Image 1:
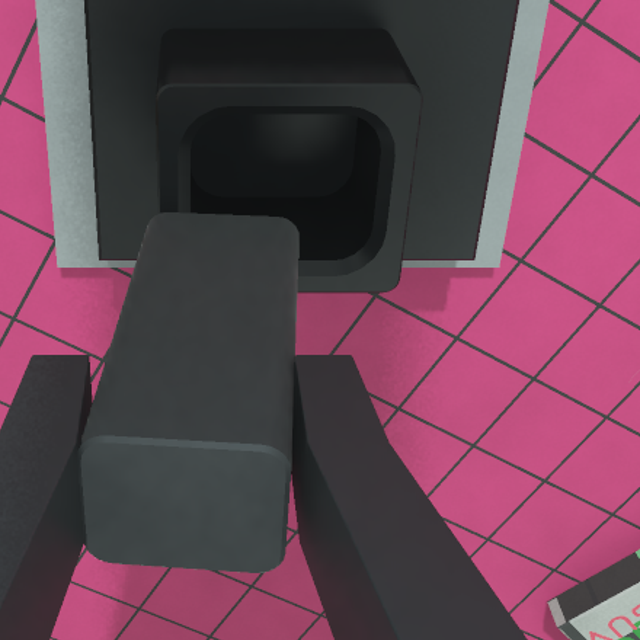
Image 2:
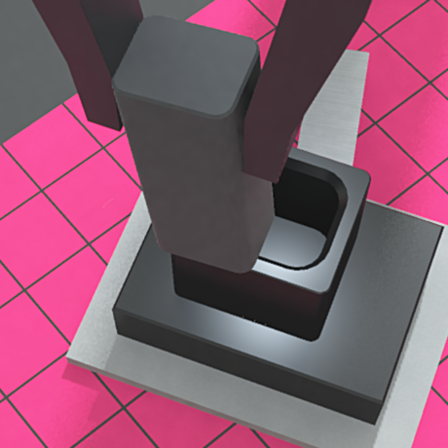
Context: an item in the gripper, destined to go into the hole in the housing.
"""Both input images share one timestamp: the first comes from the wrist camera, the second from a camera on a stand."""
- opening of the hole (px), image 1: [284, 195]
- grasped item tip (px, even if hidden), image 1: [221, 268]
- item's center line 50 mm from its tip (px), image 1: [193, 443]
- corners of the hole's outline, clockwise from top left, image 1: [190, 118], [386, 118], [370, 266], [190, 266]
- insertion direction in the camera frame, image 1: [0.00, -0.58, 0.81]
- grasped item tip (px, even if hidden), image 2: [216, 228]
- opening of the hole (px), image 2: [271, 206]
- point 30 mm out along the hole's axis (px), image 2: [277, 141]
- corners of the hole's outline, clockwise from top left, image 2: [231, 145], [347, 183], [313, 270], [194, 229]
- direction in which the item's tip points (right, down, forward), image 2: [0.08, 0.41, 0.91]
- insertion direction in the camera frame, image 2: [-0.01, 0.37, 0.93]
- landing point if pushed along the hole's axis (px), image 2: [216, 233]
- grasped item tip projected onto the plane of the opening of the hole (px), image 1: [221, 261]
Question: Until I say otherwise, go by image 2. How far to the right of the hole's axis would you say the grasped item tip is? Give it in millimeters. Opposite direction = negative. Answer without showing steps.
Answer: -13.4
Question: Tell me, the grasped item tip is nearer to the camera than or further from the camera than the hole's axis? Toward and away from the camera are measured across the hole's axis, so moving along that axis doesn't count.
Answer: nearer
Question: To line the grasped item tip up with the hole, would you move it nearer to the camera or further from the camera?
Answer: further
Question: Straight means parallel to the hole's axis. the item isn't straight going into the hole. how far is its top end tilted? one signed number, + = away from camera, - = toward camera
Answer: +2°
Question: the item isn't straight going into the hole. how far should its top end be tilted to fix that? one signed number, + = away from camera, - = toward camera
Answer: -2°
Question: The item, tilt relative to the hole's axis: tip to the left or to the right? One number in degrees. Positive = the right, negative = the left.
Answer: 5
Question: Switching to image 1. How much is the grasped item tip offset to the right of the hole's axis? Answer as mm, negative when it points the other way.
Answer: -11.6
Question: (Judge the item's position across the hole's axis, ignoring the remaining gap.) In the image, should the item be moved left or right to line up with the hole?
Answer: Right
